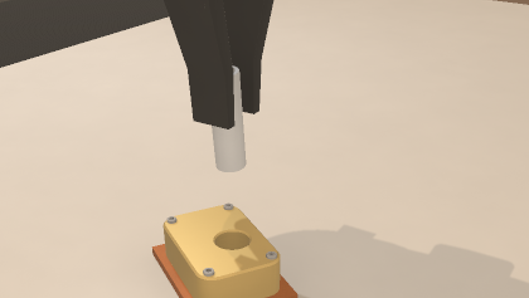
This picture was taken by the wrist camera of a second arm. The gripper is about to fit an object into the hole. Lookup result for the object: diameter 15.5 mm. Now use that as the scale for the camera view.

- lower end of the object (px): (231, 164)
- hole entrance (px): (232, 239)
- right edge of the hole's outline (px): (249, 238)
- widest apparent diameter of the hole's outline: 35 px
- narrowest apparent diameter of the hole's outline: 19 px
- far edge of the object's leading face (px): (230, 156)
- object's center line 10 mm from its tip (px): (229, 147)
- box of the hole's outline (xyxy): [214, 230, 249, 248]
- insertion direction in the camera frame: [0.03, 0.81, 0.58]
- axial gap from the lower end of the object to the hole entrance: 25.8 mm
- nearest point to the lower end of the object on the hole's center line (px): (231, 193)
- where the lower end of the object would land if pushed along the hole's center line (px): (232, 208)
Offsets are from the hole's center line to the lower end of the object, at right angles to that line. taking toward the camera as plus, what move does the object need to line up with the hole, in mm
+31.1 mm
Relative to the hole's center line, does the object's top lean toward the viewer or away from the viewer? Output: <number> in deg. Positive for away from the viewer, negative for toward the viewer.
-5
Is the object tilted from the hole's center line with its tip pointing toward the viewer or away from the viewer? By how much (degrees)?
5° away
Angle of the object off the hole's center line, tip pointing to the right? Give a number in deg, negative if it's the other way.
3
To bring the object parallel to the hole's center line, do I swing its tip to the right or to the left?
left
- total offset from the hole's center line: 31.1 mm
